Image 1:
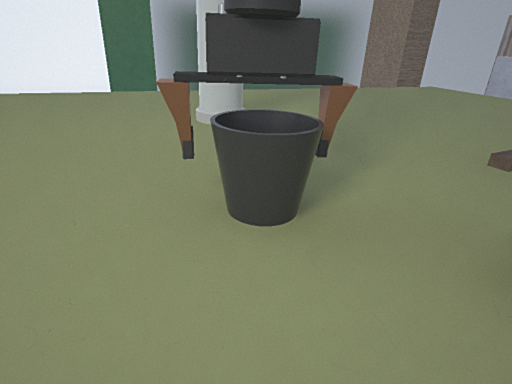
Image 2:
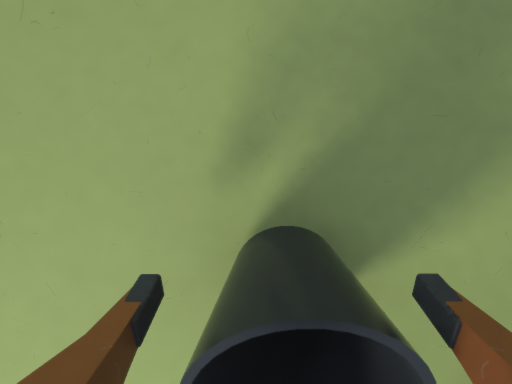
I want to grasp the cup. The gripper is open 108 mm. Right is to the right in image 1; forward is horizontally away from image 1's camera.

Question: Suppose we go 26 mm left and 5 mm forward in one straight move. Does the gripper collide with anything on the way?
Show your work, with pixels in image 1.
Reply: Path of the gripper's tip: [256, 156] to [227, 153]
Height above the table: 40 mm to 40 mm
After 16 mm, a finger hits the cup at [306, 115].
Answer: Yes
